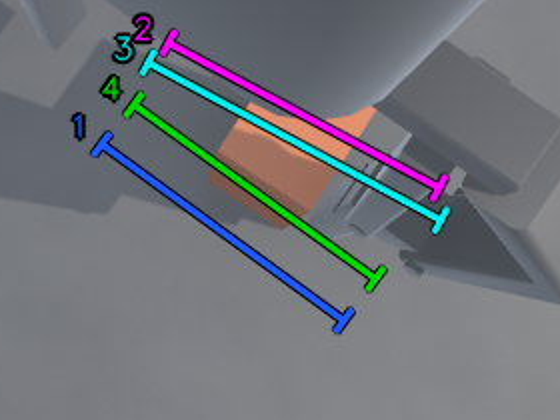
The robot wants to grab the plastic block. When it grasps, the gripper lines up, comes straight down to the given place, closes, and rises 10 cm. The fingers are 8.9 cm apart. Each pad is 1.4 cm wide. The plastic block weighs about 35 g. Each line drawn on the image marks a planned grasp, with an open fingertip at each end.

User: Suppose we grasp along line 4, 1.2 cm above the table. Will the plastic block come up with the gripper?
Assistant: Yes.
